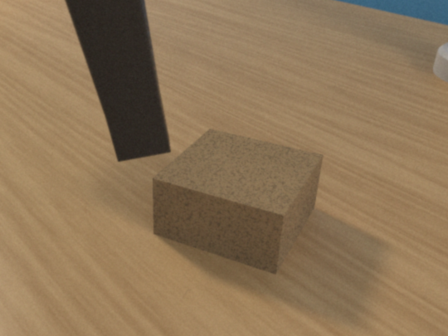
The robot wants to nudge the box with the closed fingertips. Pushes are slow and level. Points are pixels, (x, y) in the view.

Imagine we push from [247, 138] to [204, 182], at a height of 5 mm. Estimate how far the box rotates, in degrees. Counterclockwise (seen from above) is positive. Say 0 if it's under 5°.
25
